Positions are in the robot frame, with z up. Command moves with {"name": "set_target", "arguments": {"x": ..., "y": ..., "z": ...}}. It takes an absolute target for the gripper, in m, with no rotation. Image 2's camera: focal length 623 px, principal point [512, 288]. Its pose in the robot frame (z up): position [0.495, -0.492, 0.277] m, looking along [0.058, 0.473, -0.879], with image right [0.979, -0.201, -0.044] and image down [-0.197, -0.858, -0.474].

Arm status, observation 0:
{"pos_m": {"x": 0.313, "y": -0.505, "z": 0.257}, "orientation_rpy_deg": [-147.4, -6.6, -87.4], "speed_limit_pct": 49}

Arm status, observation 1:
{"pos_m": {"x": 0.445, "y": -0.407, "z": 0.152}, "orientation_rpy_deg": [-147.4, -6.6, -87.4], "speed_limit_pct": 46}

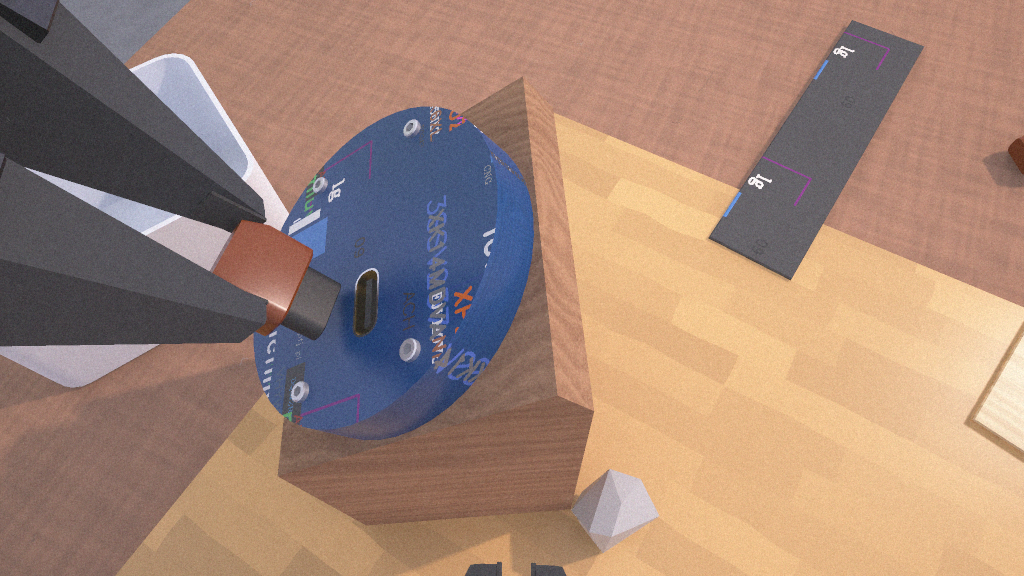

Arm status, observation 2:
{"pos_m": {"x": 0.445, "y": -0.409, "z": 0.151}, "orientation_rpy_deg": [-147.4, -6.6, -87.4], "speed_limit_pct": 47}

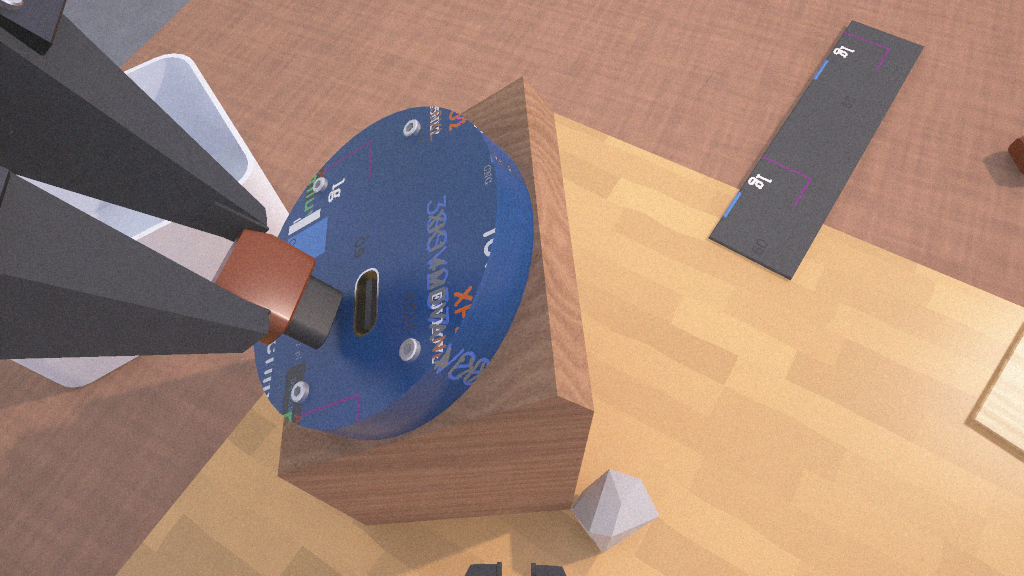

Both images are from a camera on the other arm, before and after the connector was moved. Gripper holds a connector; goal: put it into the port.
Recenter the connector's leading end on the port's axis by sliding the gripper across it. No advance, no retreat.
{"name": "set_target", "arguments": {"x": 0.454, "y": -0.407, "z": 0.156}}
